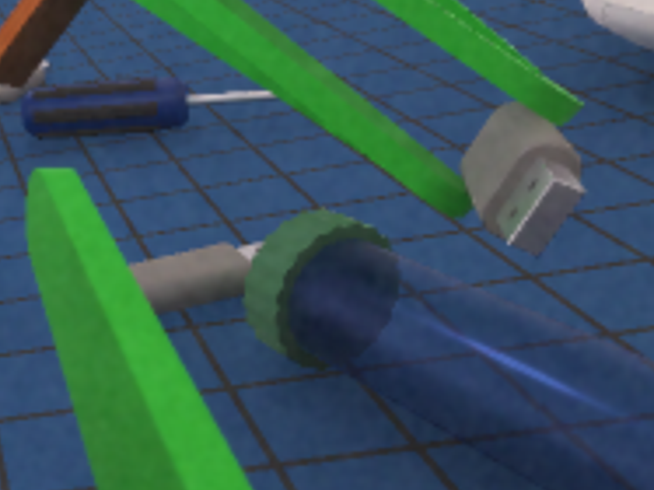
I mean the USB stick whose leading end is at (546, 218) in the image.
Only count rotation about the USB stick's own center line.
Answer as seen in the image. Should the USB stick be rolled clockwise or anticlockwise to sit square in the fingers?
clockwise
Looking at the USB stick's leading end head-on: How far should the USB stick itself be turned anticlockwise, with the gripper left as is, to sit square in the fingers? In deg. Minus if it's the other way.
-12.2
